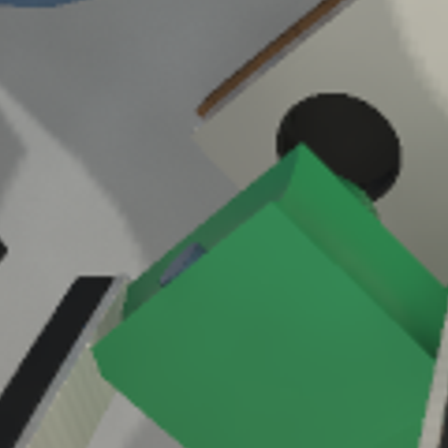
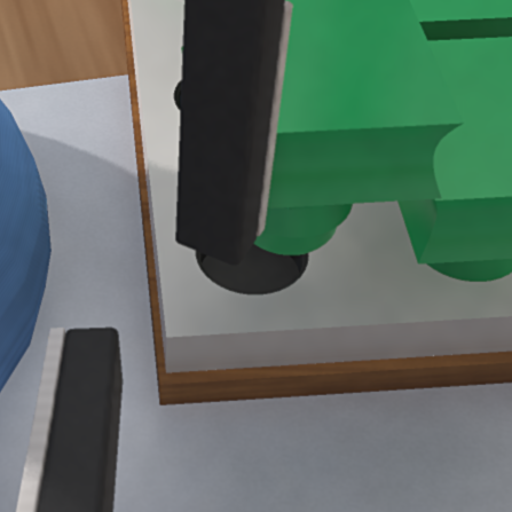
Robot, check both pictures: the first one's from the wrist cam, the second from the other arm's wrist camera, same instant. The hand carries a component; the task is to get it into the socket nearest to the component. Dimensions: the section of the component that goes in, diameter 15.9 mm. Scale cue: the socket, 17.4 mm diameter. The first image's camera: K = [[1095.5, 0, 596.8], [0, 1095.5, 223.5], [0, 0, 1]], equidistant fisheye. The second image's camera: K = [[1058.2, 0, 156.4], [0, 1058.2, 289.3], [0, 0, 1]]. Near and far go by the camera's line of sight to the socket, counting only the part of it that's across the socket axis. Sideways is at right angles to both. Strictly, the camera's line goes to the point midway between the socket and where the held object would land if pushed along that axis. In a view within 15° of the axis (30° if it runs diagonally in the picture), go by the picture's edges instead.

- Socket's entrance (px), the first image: (338, 152)
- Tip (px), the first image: (326, 220)
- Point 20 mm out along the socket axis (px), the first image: (303, 223)
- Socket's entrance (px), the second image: (251, 252)
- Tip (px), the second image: (286, 220)
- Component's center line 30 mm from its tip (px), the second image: (309, 66)
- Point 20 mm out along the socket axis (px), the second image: (260, 163)
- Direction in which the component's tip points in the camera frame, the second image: [-0.01, 0.66, 0.75]
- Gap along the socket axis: 1.0 cm
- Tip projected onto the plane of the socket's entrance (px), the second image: (281, 264)
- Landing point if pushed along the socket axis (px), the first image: (343, 184)

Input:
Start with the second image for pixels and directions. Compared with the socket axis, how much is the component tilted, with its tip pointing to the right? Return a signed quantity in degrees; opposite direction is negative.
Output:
-0.8

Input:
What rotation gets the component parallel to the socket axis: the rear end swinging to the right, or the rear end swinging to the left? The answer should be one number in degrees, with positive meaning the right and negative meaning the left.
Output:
-0.8

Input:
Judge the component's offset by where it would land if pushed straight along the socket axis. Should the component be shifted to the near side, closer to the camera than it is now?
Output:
No

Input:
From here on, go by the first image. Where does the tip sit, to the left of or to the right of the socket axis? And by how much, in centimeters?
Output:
Right, 0.3 cm

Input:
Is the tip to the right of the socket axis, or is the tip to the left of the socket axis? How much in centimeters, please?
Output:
Right, 0.3 cm
